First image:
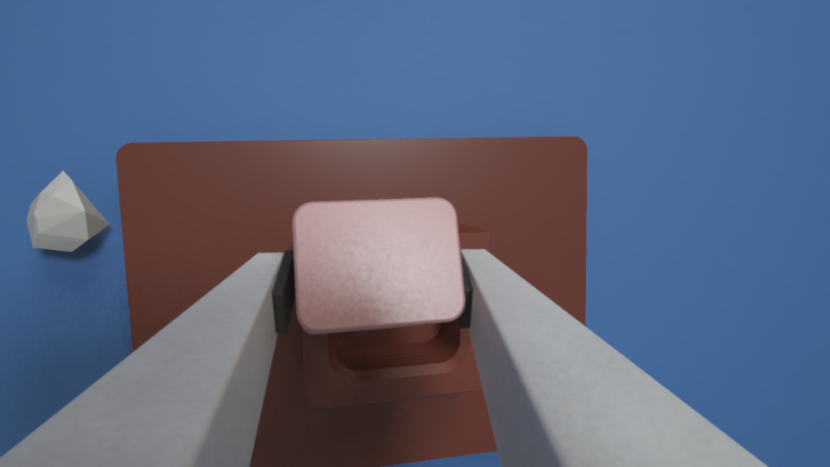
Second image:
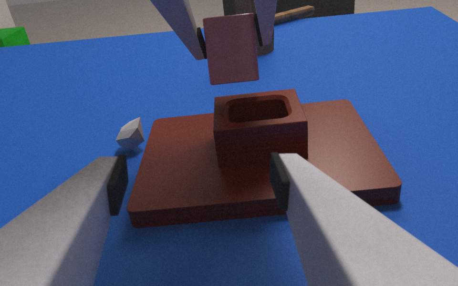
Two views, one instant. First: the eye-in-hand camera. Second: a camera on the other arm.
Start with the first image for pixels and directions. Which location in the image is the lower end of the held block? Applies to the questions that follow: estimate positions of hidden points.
(360, 283)
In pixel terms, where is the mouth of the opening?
(400, 319)
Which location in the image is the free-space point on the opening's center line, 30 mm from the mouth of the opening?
(427, 359)
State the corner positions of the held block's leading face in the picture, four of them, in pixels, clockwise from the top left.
(297, 242), (414, 236), (421, 323), (302, 333)
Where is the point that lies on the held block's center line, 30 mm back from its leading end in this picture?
(376, 265)
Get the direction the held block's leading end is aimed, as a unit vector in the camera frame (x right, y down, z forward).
[-0.19, 0.19, 0.96]
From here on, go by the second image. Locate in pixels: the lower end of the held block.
(234, 81)
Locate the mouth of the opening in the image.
(257, 107)
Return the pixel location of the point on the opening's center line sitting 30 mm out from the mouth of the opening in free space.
(252, 55)
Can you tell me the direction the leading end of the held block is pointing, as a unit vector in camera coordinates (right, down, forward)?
[0.10, 0.97, 0.24]
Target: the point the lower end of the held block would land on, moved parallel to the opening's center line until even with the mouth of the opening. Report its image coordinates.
(236, 100)
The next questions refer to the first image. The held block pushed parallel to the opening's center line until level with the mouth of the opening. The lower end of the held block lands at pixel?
(354, 273)
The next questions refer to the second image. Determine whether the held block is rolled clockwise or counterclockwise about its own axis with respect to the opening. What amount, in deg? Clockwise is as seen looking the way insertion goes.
0°
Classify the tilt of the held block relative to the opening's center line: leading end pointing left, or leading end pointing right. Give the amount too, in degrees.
0°
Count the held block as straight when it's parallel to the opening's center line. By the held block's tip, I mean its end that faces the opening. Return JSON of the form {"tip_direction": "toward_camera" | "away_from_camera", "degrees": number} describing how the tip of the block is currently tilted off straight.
{"tip_direction": "toward_camera", "degrees": 17}
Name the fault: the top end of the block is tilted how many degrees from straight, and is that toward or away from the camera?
17 degrees away from the camera
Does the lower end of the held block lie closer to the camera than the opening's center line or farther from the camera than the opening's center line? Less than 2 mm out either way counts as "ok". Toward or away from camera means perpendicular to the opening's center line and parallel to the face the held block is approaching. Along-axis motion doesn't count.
farther
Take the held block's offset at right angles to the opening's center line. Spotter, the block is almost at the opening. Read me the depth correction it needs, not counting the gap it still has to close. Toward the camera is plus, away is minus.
+12.3 mm
